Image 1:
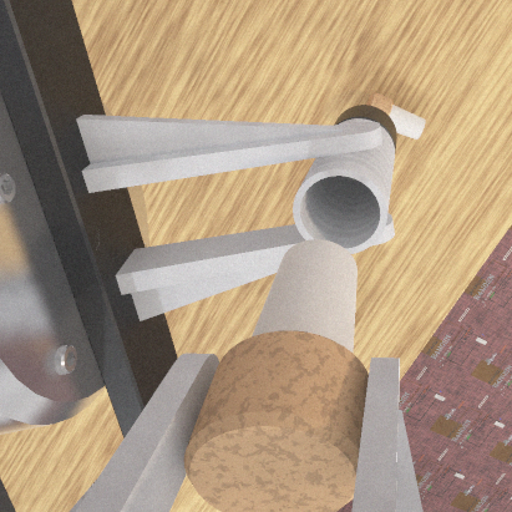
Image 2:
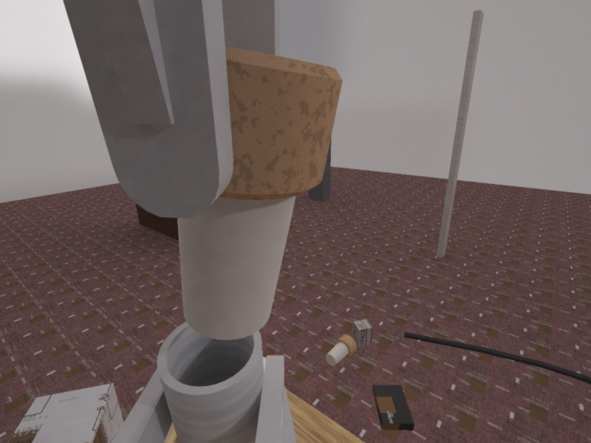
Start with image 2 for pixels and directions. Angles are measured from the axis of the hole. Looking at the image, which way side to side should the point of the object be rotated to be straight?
Right
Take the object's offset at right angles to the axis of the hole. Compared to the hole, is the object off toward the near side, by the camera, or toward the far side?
Toward the near side, 4 mm.
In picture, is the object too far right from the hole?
Yes
